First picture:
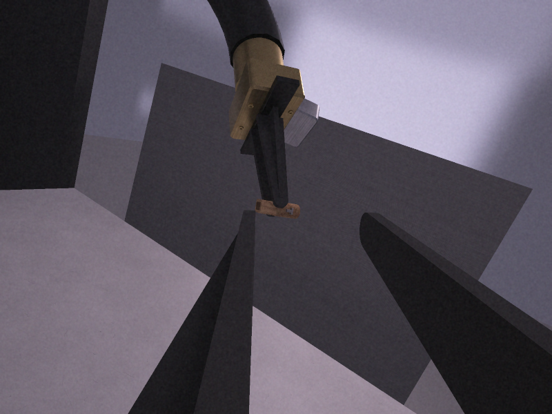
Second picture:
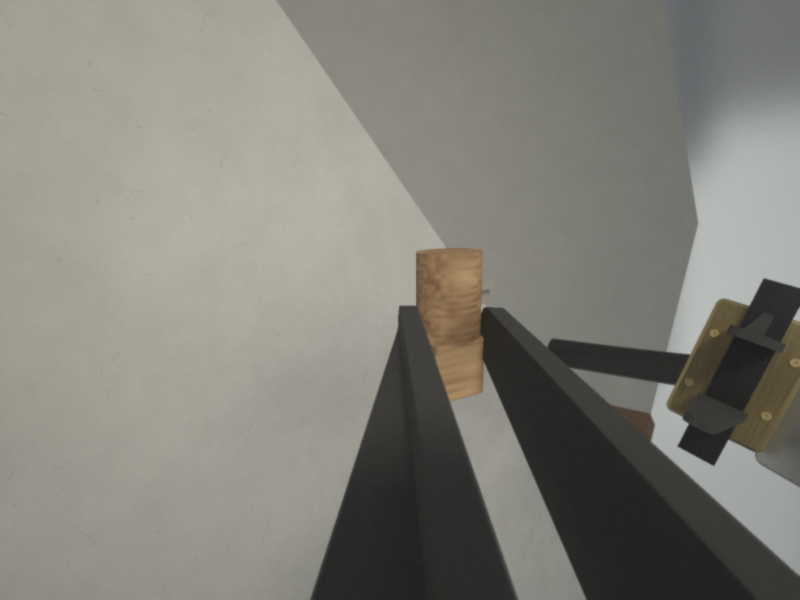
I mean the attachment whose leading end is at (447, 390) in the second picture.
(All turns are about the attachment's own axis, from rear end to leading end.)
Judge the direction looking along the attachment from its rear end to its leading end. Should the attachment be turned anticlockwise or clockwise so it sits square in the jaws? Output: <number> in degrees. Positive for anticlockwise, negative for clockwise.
-27
